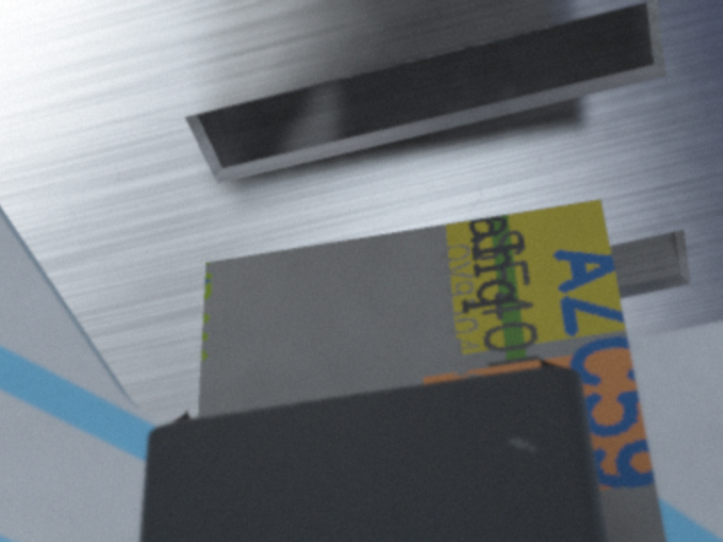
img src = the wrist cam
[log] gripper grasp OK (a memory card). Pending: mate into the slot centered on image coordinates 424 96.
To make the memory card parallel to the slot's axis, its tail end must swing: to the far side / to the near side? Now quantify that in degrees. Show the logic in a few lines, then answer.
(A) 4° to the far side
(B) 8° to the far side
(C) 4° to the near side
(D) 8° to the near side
If it were straight, the memory card would be seen about 46° from end-on
It's seen about 42° from end-on
Its tail end leans 46 - 42 = 4° to the near side, so its leading end points to the far side
Answer: A
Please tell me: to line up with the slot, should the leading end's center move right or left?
Right
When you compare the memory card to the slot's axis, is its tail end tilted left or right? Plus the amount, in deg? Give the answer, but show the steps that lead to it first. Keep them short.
Leading end at (402, 241)
10 mm back along its center line: (411, 363)
If it were straight, that would be at (413, 369)
The difference has a component of 1.7 px left
At about 17.7 px/mm, that's 1.7 / 17.7 = 0.1 mm
Its tail end leans asin(0.1 / 10) = 1° that way, so its leading end points right
Answer: Left, 1°
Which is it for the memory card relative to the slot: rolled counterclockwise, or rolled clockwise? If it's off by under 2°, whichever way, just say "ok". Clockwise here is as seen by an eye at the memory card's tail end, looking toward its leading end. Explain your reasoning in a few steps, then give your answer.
Across its leading end, its midline runs from (210, 272) to (601, 210)
Matched to the slot, that would run from (215, 283) to (600, 197)
So it's rolled about 5° clockwise
Answer: Clockwise
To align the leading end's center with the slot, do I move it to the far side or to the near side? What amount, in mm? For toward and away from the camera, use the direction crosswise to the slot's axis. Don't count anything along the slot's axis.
Near side, 7.5 mm
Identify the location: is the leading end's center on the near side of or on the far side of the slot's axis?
Far side
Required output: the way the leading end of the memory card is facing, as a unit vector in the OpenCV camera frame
[-0.04, -0.81, 0.59]
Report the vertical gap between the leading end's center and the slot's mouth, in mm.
3.9 mm
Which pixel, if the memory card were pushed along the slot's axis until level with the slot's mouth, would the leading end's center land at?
(399, 195)
